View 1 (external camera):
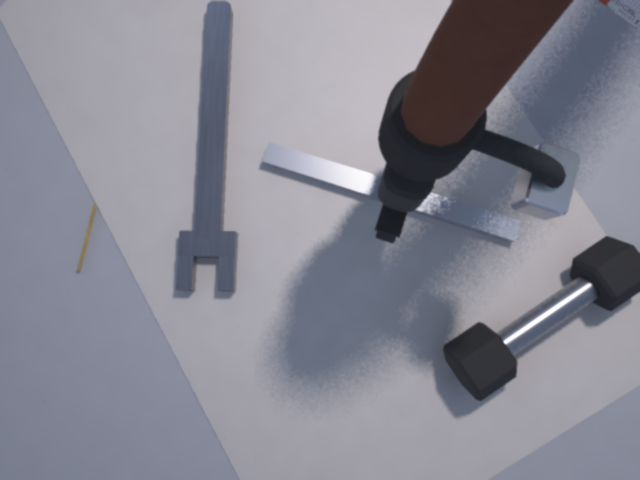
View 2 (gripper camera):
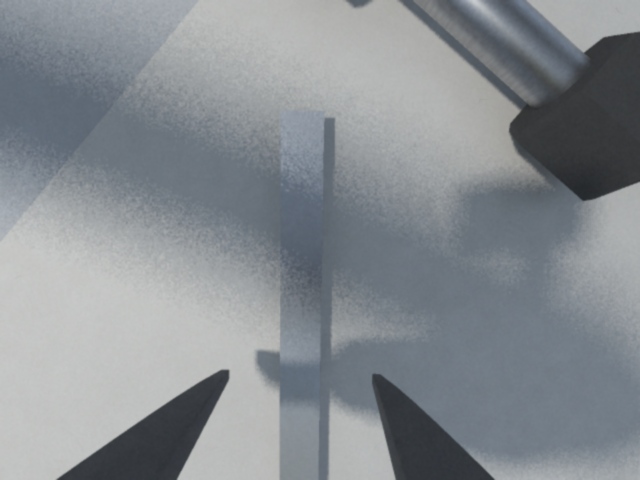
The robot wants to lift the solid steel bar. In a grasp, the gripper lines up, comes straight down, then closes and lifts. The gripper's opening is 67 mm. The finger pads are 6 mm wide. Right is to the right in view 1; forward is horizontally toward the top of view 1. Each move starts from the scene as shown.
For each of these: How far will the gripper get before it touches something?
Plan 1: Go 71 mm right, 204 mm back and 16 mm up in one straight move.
About 176 mm
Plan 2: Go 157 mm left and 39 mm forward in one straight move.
All the way
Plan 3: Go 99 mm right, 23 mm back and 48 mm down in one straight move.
About 61 mm
